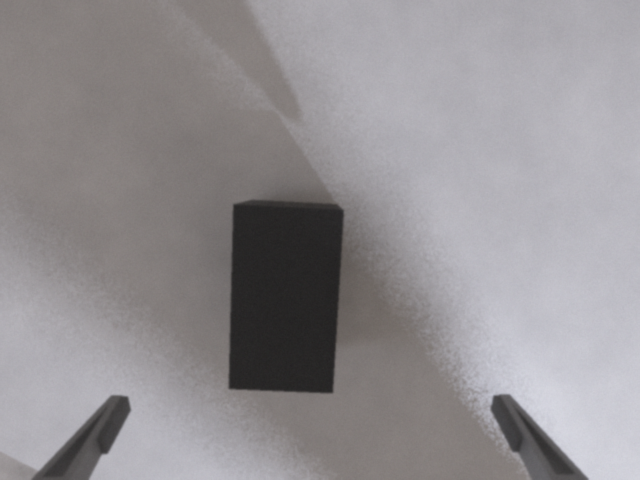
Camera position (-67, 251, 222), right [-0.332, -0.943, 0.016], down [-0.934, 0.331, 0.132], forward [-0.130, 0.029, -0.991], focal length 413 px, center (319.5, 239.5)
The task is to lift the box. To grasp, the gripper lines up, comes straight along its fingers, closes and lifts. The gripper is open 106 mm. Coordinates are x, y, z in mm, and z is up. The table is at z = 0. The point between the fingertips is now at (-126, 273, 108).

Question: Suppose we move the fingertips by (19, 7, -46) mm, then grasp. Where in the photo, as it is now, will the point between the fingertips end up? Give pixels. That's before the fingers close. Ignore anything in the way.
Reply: (279, 306)

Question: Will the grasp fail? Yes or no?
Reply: Yes

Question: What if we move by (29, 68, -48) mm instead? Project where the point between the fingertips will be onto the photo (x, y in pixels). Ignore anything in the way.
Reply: (129, 331)

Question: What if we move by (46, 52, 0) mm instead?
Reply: (86, 317)
